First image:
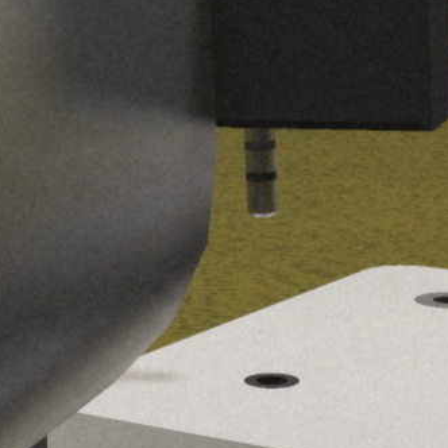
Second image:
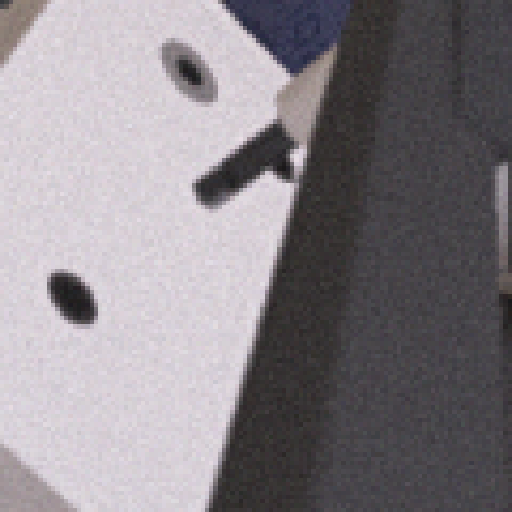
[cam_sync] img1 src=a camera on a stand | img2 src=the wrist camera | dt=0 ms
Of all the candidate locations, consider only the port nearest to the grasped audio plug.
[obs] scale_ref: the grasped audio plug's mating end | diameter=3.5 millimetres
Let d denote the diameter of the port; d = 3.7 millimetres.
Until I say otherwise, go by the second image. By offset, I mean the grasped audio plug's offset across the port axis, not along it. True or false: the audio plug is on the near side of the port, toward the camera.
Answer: True

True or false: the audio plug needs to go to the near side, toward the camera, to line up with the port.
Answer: False

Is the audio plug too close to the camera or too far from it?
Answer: Too close

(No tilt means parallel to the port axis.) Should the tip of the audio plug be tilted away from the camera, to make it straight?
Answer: No
